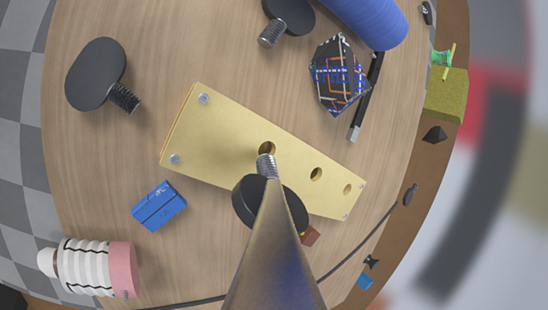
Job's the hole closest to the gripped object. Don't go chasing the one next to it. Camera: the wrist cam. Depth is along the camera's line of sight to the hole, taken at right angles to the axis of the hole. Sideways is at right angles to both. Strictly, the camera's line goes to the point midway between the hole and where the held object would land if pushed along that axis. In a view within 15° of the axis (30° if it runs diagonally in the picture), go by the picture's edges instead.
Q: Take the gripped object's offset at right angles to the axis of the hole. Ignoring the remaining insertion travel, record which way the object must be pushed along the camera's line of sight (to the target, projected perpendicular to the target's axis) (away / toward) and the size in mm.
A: Away, 1.0 mm
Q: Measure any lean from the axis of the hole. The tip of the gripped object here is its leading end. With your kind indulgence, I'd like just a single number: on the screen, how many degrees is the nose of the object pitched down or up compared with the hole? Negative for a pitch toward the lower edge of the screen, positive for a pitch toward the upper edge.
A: +27.7°
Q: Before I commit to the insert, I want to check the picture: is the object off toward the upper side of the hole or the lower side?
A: It's off toward the lower side in the picture.
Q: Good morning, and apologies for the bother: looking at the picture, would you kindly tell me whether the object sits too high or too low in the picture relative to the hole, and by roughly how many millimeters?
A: Too low, by 4.8 mm
